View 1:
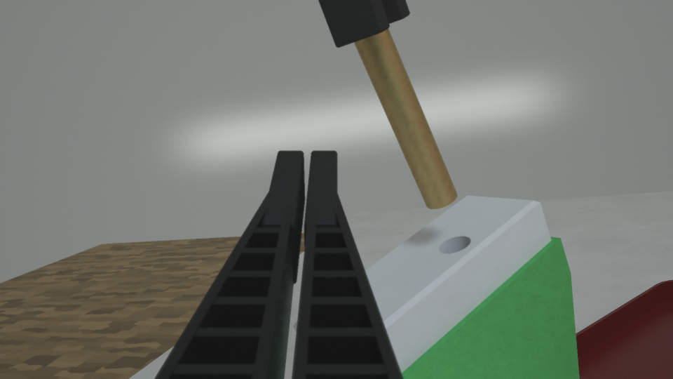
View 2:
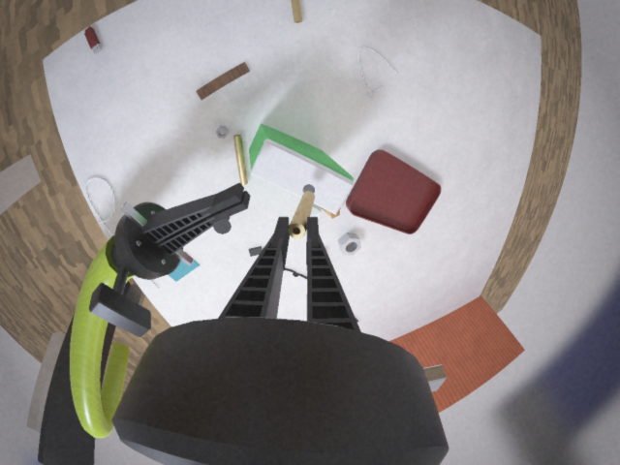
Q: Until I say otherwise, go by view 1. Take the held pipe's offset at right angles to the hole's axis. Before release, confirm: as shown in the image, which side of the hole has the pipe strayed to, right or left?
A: Right
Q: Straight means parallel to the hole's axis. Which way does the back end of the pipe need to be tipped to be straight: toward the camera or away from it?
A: The back end needs to be tipped away from the camera.
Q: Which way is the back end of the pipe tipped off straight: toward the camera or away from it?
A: The back end is tipped toward the camera.
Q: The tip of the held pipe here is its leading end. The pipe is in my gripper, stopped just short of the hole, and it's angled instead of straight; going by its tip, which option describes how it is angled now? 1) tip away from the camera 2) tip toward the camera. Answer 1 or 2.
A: 1
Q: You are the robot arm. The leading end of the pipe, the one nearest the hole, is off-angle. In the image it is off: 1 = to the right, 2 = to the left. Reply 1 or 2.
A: 1
